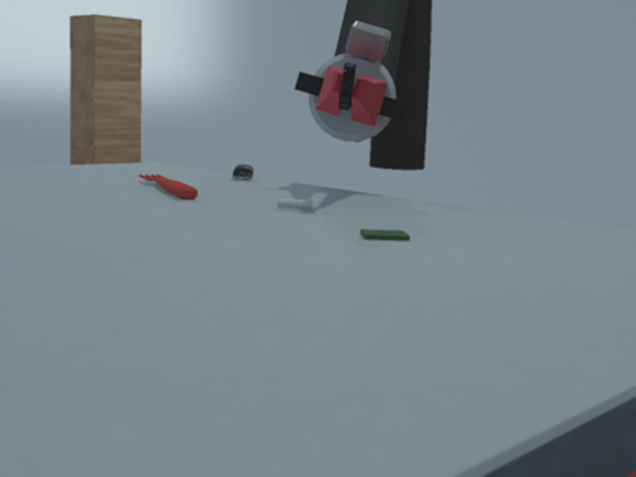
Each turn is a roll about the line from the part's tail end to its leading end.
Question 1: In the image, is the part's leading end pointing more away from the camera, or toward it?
Toward
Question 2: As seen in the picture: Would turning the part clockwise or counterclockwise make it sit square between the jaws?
Clockwise
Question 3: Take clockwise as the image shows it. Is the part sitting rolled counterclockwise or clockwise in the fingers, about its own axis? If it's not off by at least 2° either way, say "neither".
Counterclockwise
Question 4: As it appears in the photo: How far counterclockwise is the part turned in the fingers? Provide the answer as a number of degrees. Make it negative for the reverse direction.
8
